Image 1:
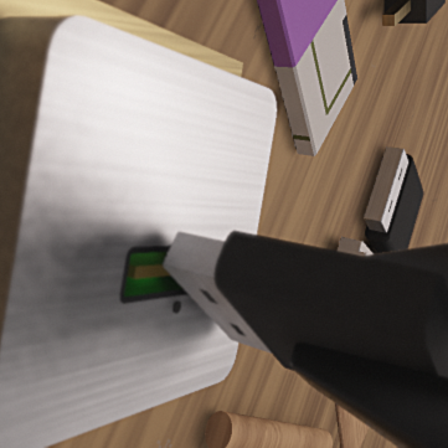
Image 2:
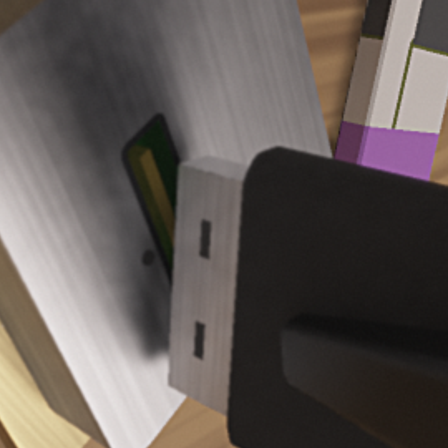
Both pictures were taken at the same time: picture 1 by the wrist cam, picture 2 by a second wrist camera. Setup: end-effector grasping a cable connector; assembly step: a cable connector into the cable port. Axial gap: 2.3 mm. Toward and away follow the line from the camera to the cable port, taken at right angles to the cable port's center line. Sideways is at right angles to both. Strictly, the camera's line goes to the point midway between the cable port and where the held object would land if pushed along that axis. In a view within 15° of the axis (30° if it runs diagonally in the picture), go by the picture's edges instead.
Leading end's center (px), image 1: [205, 289]
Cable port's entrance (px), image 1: [181, 270]
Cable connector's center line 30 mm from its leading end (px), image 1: [402, 344]
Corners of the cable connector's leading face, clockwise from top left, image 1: [177, 229], [242, 309], [230, 340], [161, 265]
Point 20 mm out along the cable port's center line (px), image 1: [301, 307]
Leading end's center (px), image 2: [186, 271]
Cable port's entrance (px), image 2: [175, 225]
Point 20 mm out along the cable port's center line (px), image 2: [321, 281]
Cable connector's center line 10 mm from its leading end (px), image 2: [257, 298]
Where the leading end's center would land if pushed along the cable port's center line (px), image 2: [172, 265]
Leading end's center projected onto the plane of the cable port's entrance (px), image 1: [193, 285]
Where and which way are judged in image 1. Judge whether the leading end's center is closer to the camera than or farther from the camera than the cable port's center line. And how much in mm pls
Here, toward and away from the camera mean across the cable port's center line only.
Farther, 5 mm
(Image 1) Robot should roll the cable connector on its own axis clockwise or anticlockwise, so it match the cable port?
anticlockwise
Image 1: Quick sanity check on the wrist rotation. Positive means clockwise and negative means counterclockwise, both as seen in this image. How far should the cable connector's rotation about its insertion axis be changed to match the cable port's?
-29.7°
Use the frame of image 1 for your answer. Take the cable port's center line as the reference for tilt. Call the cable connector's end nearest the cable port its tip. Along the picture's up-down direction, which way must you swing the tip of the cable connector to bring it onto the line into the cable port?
Upward
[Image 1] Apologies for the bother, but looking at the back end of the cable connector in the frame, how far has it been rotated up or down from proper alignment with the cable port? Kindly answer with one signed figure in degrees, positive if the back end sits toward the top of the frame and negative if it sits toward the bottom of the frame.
+2.0°
